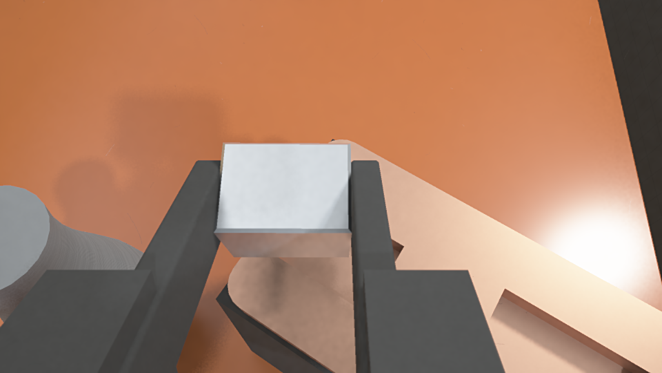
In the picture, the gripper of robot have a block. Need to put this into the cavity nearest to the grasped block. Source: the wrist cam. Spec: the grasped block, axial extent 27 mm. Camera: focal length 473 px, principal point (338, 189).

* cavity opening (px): (340, 250)
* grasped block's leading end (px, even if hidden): (293, 218)
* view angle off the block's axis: 19 degrees
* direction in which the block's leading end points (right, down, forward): [-0.01, 0.37, 0.93]
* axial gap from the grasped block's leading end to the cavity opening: 19 mm
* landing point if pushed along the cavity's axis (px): (297, 237)
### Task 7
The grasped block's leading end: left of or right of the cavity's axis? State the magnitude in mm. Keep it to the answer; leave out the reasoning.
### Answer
left, 14 mm
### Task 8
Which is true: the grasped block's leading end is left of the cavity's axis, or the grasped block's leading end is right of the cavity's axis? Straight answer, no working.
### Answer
left
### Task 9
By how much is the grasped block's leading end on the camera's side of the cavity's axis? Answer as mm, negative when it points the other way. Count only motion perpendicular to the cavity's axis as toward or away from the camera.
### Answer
-6
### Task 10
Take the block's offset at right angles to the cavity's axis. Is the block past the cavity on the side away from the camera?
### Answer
Yes
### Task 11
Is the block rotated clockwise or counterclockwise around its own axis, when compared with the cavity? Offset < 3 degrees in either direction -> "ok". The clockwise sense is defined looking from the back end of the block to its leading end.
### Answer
counterclockwise
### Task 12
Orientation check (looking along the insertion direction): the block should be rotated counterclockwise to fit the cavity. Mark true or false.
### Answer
False
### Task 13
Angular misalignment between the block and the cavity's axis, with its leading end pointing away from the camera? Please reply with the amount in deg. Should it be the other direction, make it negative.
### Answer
2
